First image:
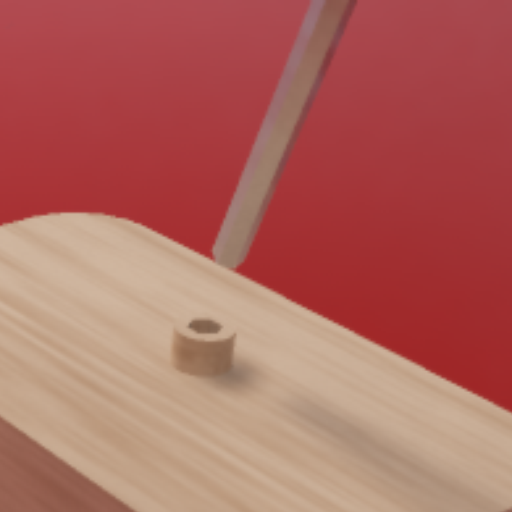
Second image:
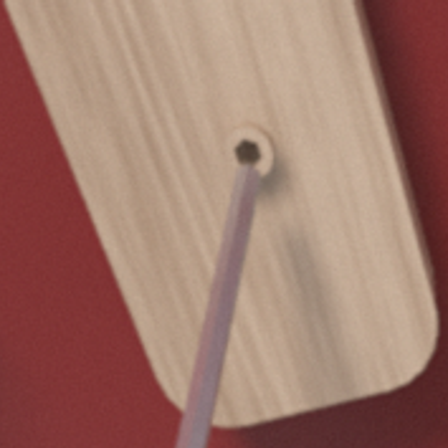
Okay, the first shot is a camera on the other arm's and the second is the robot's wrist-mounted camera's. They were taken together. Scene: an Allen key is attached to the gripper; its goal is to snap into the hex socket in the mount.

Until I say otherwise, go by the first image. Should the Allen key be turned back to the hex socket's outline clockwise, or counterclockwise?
counterclockwise
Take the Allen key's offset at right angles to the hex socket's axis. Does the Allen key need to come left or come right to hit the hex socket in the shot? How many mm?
Left, 1.4 mm
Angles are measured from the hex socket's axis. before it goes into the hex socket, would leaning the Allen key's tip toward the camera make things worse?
no
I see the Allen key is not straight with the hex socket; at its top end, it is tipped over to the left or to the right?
It is tipped to the right.
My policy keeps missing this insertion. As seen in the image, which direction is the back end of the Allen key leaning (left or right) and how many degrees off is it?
Right, 10 degrees
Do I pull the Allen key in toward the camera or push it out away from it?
Push it out away from the camera, 0.6 mm.
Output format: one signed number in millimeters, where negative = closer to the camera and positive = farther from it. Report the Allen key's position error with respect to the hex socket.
-0.6
